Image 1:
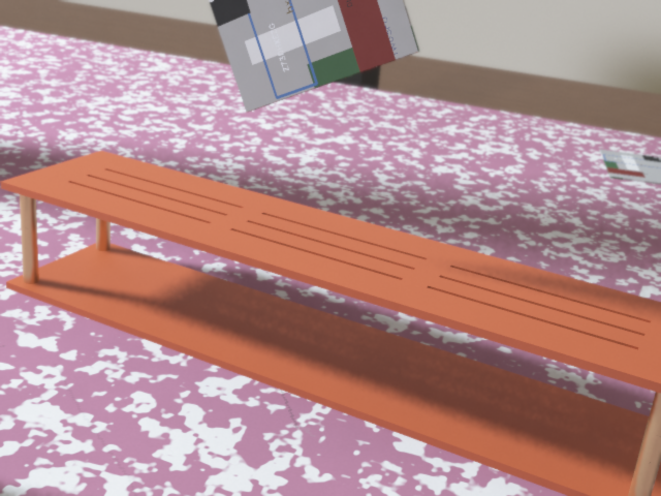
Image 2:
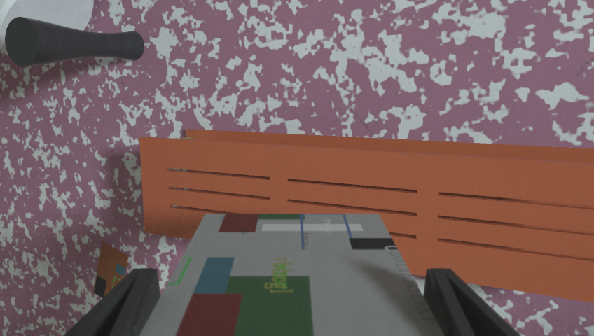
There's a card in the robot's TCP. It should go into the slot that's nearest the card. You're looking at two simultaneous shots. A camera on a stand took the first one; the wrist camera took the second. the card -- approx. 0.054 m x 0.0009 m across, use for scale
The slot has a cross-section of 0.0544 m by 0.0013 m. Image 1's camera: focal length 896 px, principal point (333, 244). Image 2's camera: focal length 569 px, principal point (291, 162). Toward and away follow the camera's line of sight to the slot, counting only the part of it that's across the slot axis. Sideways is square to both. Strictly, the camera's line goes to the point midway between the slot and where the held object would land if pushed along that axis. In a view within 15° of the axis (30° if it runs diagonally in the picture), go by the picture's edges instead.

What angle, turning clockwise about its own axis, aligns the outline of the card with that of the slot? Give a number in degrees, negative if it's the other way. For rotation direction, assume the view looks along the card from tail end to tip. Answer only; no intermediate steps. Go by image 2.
-1
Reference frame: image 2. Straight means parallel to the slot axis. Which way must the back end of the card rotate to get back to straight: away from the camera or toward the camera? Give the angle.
Away from the camera, 23°
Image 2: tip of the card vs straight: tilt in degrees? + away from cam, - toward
+23°
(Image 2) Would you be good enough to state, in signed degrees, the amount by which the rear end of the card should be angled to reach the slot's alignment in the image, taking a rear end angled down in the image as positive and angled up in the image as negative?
-14°
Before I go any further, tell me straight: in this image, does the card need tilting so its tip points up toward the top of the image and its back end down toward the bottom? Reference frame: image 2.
No
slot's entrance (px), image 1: (312, 253)
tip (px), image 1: (327, 84)
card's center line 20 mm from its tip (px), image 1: (303, 8)
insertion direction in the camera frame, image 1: [-0.09, 0.92, 0.38]
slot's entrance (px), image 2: (347, 185)
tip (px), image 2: (291, 214)
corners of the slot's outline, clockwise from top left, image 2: (287, 178), (414, 189), (414, 193), (287, 181)
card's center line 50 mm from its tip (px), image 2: (291, 276)
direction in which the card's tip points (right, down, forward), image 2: [0.00, -0.19, 0.98]
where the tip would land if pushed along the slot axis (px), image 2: (347, 185)
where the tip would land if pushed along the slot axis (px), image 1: (312, 252)
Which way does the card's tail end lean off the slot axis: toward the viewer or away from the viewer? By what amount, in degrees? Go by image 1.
away, 14°
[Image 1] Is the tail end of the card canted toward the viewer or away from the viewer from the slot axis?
away
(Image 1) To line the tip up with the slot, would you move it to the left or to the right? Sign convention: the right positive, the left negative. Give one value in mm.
0.1
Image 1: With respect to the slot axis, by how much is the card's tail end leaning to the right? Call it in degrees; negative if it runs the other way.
-23
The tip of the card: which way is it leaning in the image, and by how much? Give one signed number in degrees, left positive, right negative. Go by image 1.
-23°
